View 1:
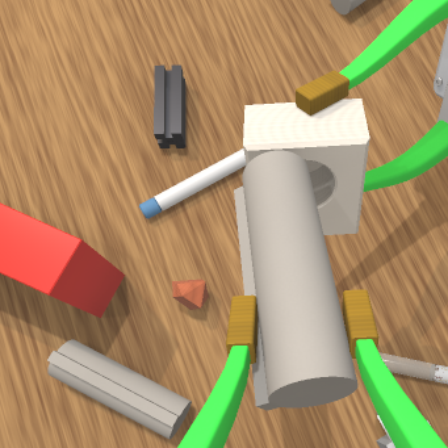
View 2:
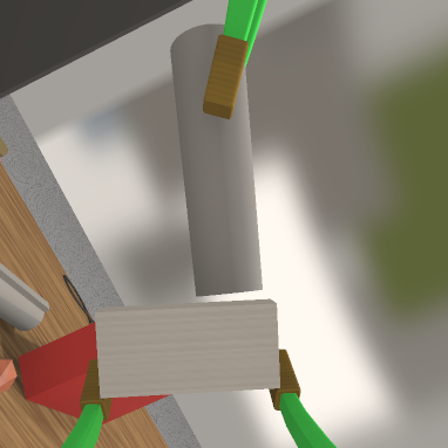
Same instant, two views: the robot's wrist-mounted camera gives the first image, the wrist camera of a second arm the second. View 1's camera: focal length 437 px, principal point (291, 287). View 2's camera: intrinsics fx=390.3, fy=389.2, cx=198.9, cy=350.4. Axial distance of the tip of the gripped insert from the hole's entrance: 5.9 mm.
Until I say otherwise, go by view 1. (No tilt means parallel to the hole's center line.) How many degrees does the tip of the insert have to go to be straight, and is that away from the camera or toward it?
3°, away from the camera
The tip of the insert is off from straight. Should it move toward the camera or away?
away
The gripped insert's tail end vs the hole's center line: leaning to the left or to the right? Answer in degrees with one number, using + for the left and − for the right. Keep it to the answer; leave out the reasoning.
-6
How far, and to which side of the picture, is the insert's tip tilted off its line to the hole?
6° to the left
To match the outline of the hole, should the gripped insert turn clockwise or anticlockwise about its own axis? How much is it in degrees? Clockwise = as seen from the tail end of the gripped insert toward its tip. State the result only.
25 degrees clockwise
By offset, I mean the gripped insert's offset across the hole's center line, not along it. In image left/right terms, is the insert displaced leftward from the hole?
Yes
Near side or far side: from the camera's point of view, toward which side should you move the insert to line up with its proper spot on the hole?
Far side
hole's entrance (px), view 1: (303, 187)
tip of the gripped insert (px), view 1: (275, 176)
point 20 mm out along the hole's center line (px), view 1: (305, 222)
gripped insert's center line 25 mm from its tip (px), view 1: (284, 225)
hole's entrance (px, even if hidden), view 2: (201, 307)
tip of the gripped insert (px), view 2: (229, 293)
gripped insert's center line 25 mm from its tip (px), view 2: (223, 228)
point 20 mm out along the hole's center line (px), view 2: (198, 252)
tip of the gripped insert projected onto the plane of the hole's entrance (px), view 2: (229, 307)
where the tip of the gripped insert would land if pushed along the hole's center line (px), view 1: (275, 167)
